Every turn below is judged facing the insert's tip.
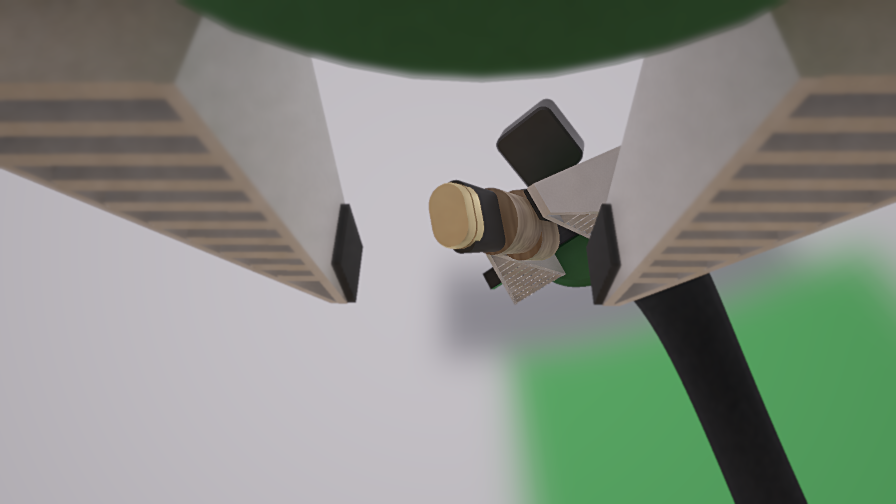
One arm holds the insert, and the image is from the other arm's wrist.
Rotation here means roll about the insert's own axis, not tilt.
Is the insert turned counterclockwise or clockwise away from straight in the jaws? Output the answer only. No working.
Clockwise

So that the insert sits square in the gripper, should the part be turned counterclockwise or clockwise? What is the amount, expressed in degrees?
19° counterclockwise

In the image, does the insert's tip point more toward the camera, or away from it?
Toward
